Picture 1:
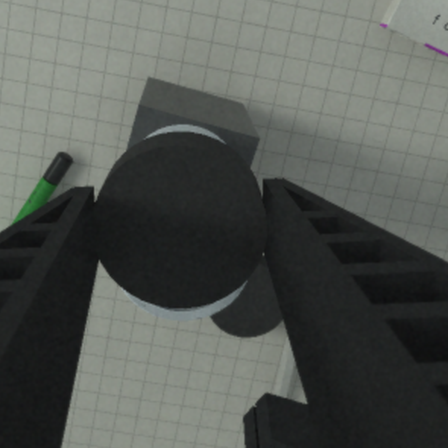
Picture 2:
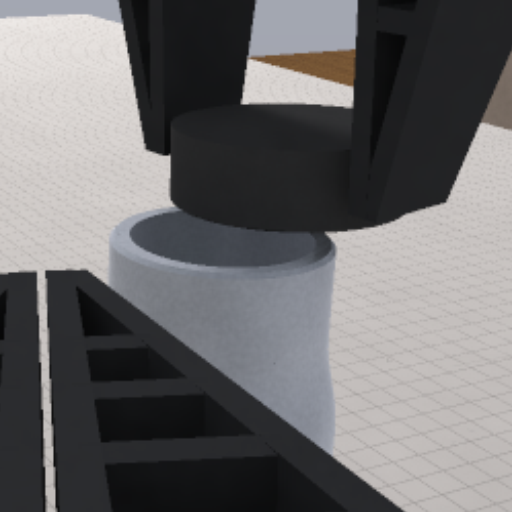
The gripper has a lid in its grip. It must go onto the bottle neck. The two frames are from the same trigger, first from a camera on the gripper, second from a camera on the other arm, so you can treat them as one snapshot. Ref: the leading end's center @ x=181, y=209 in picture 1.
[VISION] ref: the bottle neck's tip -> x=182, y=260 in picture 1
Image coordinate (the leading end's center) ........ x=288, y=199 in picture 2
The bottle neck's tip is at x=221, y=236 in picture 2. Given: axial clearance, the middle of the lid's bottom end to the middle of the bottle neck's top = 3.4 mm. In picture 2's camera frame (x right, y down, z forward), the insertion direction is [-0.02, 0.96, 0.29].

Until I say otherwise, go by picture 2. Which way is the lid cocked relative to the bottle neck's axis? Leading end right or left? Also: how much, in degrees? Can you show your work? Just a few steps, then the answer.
Leading end at x=288, y=199
10 mm back along its center line: x=290, y=140
If it were straight, that would be at x=292, y=140
The difference has a component of 1.8 px left
At about 6.3 px/mm, that's 1.8 / 6.3 = 0.3 mm
Its tail end leans asin(0.3 / 10) = 2° that way, so its leading end points right
Answer: right, 2°
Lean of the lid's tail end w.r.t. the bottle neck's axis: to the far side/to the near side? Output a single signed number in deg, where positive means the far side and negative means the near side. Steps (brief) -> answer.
Leading end at x=288, y=199
10 mm back along its center line: x=290, y=140
If it were straight, that would be at x=292, y=140
The difference has a component of 0.3 px to the far side
At about 1.42 px/mm, that's 0.3 / 1.42 = 0.2 mm
Its tail end leans asin(0.2 / 10) = 1° that way, so its leading end points to the near side
Answer: +1
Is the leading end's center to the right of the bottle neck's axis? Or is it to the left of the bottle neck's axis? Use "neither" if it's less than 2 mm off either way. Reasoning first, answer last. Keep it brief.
Leading end at x=288, y=199, bottle neck at x=221, y=236
Gap along the axis ≈ 3.4 mm
Pushed straight on, it lands at x=286, y=219
Its miss has a component of 63.5 px right
Scale that way ≈ 6.3 px/mm
Offset = 63.5 / 6.3 = 10.1 mm
Answer: right
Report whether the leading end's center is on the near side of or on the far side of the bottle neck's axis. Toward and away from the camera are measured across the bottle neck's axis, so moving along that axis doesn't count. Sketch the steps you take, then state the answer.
Picture 2: leading end at x=288, y=199, bottle neck at x=221, y=236
Picture 1: leading end at x=181, y=209, bottle neck at x=182, y=260
Let g be the gap along the axis, d the offset away from picture 2's camera, and s the offset to the right in picture 2
s ≈ 10.1 mm
In picture 2 it looks 6.6 mm out along the axis: 0.95 g + 0.31 d - 0.01 s = 6.6
In picture 1 it looks -12.0 mm out along the axis: 0.44 g - 0.66 d - 0.61 s = -12.0
Solving: g = 3.4 mm, d = 11.1 mm
Answer: far side
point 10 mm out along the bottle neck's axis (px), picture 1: x=182, y=279
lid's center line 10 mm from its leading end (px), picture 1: x=179, y=225
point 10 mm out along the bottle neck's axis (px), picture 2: x=225, y=175
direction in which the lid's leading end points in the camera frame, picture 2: [0.01, 0.96, 0.27]
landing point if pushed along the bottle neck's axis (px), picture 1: x=181, y=204
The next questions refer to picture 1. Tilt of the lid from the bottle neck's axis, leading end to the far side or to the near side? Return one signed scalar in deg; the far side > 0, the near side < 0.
0
